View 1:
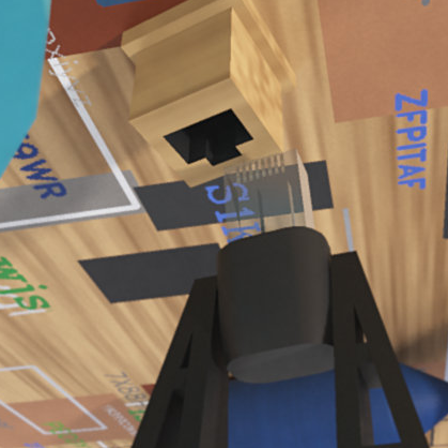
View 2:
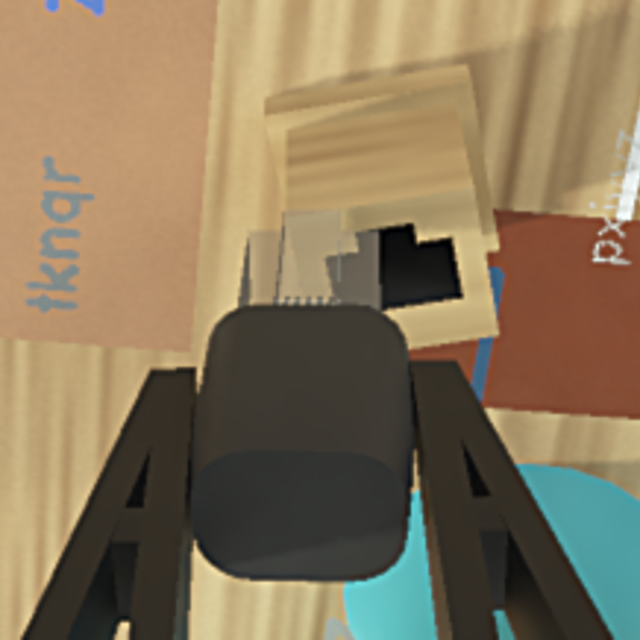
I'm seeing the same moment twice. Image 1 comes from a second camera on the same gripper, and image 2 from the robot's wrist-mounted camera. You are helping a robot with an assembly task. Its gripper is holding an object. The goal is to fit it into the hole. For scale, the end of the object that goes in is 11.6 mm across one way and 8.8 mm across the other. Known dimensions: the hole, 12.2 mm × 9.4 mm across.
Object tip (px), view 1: (265, 169)
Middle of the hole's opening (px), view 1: (208, 137)
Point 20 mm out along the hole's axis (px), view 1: (203, 242)
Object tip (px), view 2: (313, 261)
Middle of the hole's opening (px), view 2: (394, 277)
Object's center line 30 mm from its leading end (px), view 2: (300, 494)
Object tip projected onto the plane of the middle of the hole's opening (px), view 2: (313, 233)
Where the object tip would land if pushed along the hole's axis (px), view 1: (265, 149)
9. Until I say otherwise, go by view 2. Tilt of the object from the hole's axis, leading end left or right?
Right
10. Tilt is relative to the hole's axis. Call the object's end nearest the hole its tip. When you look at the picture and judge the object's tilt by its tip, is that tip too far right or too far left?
The tip is too far right.
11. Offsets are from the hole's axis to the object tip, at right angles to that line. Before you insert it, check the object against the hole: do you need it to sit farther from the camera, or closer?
Farther
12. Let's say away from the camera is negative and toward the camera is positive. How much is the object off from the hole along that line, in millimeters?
+5.5 mm
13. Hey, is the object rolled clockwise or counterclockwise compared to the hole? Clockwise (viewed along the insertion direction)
Clockwise
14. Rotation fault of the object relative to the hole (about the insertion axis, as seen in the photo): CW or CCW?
CW
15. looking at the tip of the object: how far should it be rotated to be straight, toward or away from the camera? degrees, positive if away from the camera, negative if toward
-5°
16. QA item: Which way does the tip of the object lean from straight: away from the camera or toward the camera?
The tip leans 5° away from the camera.
